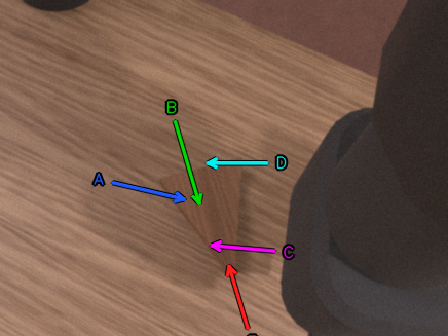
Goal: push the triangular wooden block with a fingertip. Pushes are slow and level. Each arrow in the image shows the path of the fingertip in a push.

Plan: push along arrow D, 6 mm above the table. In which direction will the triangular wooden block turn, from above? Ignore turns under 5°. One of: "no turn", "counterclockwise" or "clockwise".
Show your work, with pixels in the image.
The push goes from (267, 163) to (208, 163).
In the image, it goes mostly left.
The center of mass is at (211, 206).
The push's line passes above the center of mass.
Pushing left, above the center of mass, turns it counterclockwise.
Answer: counterclockwise
